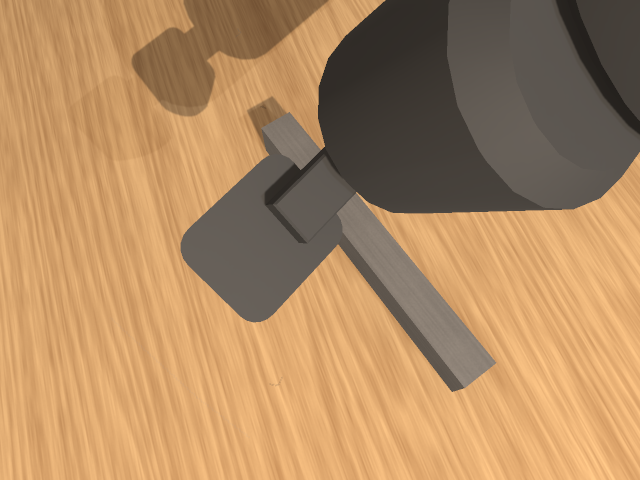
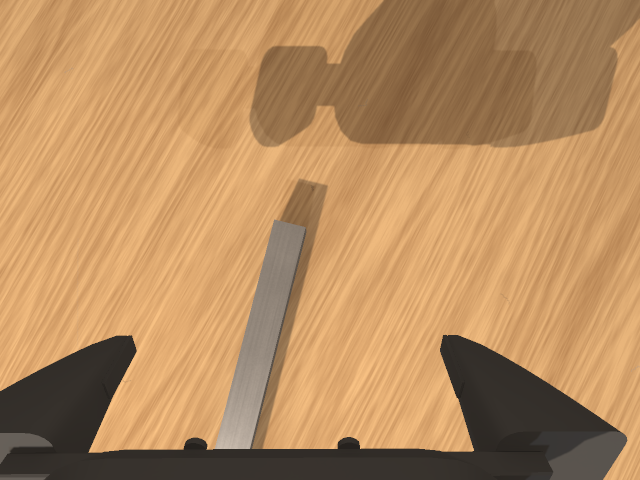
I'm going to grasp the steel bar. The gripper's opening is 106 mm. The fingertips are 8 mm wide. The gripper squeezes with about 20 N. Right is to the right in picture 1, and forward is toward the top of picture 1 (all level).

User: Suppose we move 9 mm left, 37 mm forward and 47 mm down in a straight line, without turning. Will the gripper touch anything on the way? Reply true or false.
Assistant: false
